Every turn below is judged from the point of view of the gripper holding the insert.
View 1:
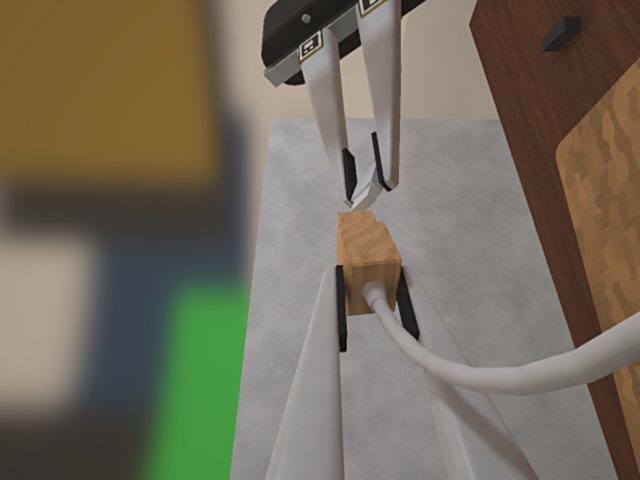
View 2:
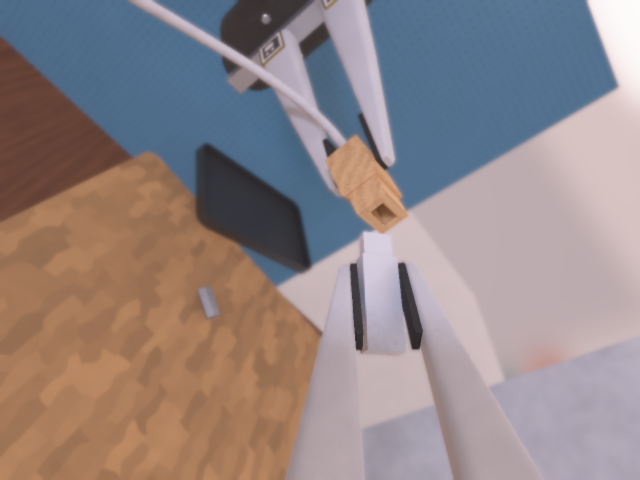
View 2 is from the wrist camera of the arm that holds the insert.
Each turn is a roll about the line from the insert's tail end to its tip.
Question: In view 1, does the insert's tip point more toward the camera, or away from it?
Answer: Toward
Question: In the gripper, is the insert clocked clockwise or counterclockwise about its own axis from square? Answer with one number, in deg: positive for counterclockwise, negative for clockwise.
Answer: -18
